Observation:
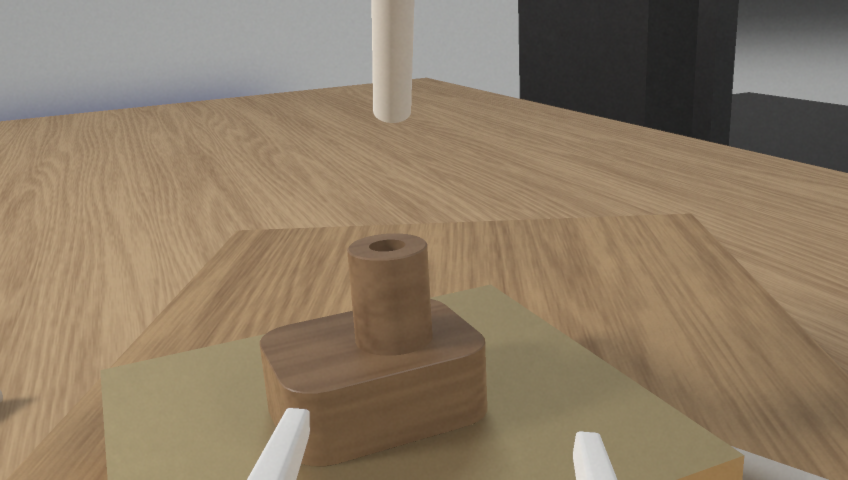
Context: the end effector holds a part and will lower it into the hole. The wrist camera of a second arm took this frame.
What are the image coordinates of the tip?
[392, 110]
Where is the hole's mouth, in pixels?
[387, 245]
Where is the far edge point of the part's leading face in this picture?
[391, 99]
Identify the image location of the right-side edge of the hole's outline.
[405, 244]
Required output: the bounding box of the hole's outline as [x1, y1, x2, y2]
[368, 239, 405, 251]
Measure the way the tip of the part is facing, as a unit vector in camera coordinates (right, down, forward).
[-0.04, 0.67, 0.74]
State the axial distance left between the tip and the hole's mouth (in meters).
0.036 m
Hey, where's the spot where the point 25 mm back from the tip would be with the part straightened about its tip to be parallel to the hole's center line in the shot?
[384, 1]
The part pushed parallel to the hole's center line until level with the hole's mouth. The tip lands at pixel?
[401, 253]
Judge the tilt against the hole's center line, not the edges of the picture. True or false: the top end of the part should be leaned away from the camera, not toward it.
True
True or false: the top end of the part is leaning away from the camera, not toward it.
False
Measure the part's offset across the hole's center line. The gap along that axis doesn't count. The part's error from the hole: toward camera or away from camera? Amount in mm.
Toward camera, 7 mm.
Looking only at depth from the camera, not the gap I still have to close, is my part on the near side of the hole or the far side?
It's on the near side.
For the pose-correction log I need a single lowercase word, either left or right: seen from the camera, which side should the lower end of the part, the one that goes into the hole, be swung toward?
right
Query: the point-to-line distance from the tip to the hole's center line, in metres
0.008 m
